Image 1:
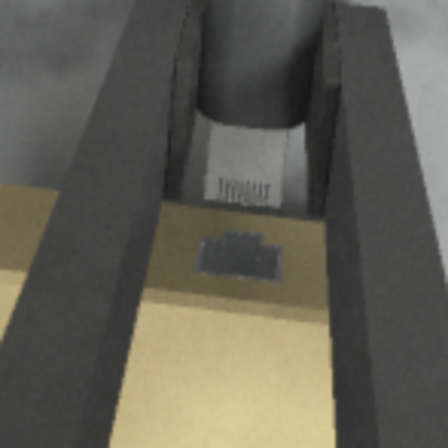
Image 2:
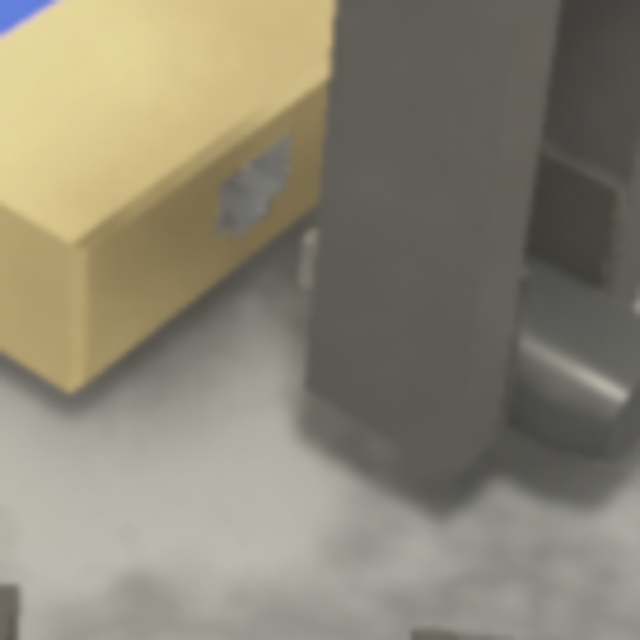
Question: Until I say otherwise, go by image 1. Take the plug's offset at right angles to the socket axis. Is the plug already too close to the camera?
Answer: No
